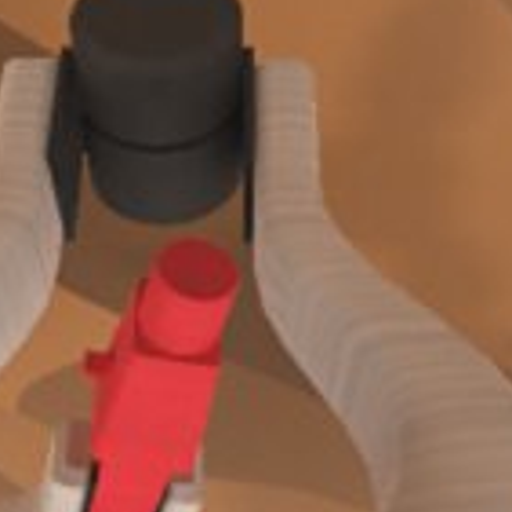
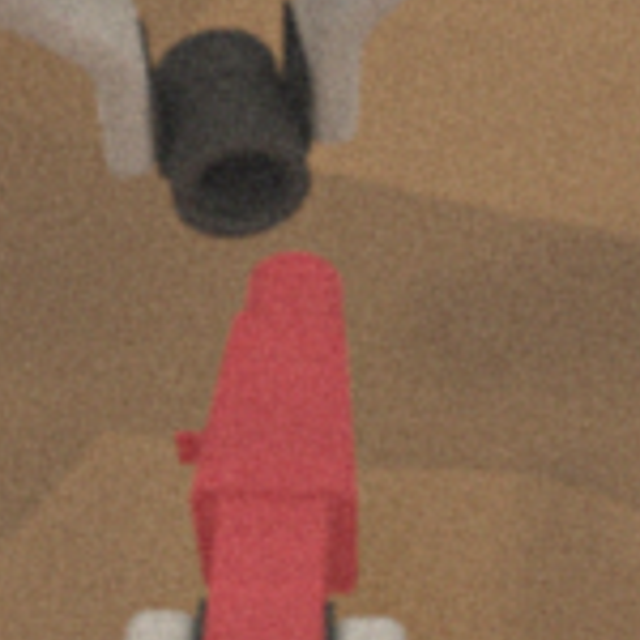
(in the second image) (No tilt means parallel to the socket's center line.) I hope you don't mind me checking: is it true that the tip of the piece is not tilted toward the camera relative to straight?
Yes
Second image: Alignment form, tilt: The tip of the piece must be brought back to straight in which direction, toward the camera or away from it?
The tip must be brought back 7° toward the camera.
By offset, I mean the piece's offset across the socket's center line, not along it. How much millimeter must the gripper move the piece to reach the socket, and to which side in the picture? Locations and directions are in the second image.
3.4 mm to the left
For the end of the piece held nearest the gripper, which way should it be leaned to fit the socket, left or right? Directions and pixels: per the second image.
right
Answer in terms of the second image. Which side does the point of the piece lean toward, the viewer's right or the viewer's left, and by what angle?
The viewer's right, 14°
